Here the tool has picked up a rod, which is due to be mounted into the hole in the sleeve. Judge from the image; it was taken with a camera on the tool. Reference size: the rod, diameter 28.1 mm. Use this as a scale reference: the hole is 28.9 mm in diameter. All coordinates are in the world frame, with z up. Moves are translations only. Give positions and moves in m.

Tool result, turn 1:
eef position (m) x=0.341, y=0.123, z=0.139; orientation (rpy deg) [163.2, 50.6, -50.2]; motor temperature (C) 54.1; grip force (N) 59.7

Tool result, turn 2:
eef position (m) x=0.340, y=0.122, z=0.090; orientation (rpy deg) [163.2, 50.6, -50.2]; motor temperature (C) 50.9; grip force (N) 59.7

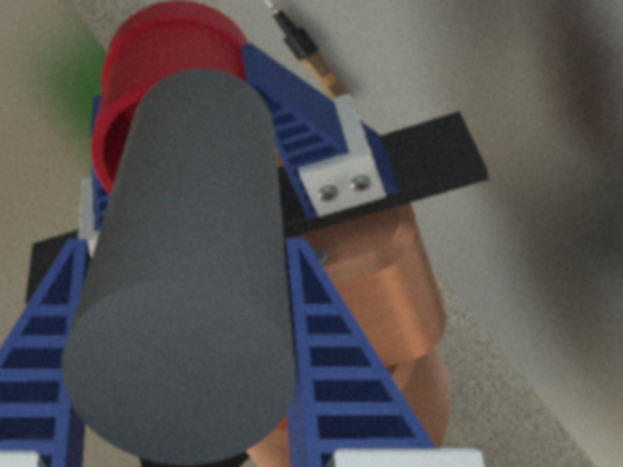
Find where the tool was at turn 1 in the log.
x=0.341, y=0.123, z=0.139
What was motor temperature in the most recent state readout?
50.9 C
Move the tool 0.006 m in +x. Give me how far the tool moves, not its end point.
x=0.006, y=0.000, z=0.000
